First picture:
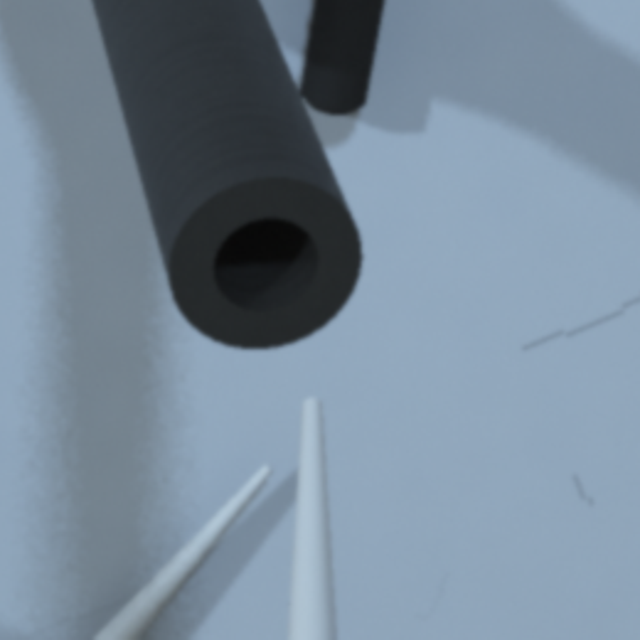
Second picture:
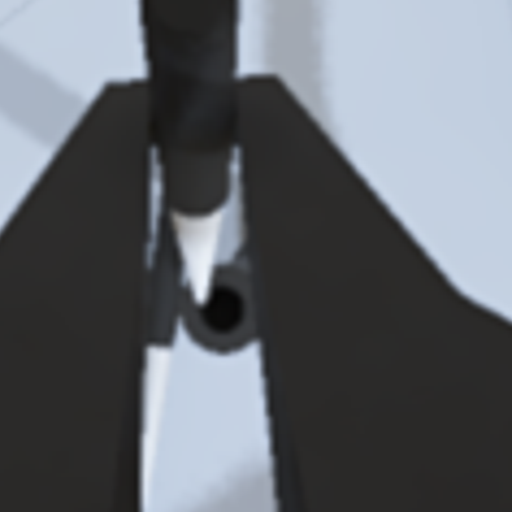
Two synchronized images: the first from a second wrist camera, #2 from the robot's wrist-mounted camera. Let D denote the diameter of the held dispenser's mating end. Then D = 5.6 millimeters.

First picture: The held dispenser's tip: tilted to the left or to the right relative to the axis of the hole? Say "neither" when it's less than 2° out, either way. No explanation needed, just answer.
right
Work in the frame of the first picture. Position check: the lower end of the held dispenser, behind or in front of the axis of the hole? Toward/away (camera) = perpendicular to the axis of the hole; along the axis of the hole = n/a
behind
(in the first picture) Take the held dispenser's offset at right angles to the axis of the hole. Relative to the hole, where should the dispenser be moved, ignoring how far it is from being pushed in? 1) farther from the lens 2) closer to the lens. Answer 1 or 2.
2
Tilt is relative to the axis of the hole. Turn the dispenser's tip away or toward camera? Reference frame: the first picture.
away
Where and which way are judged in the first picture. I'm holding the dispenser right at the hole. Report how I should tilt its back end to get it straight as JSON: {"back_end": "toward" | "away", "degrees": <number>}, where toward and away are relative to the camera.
{"back_end": "toward", "degrees": 12}
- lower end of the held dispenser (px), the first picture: (312, 404)
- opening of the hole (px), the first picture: (266, 264)
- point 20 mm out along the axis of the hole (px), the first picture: (330, 448)
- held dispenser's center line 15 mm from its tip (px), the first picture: (312, 620)
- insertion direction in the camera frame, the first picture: [-0.19, -0.39, 0.90]
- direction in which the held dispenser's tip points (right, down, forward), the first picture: [0.00, -0.62, 0.78]
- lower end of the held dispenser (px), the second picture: (200, 297)
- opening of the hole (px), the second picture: (222, 309)
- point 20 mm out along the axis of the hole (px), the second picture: (193, 320)
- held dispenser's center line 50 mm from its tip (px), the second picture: (196, 186)
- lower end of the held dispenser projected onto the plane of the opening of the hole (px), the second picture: (217, 292)
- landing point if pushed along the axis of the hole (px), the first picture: (275, 296)
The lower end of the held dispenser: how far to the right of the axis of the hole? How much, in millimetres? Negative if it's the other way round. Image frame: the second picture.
-0.6
